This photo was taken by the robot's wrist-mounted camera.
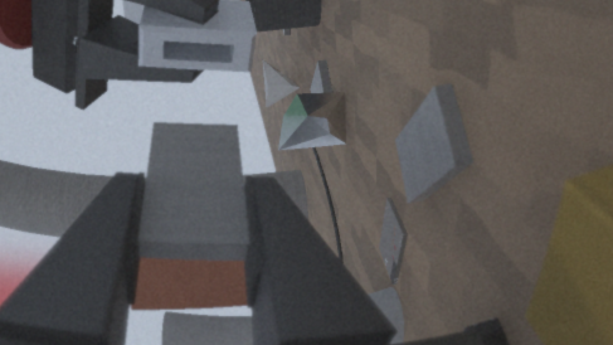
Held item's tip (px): (195, 131)
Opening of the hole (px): (198, 52)
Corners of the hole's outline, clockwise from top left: (163, 40), (234, 45), (232, 63), (162, 59)
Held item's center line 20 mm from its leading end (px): (194, 176)
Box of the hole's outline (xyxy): [162, 40, 234, 63]
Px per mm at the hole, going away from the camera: 2.3
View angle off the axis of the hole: 28°
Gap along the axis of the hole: 46.4 mm
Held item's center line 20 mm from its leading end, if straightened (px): (194, 176)
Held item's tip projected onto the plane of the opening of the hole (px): (195, 56)
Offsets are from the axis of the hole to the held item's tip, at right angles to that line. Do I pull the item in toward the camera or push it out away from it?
Pull it in toward the camera, 2.0 mm.
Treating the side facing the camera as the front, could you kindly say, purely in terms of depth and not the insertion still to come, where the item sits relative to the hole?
Behind it
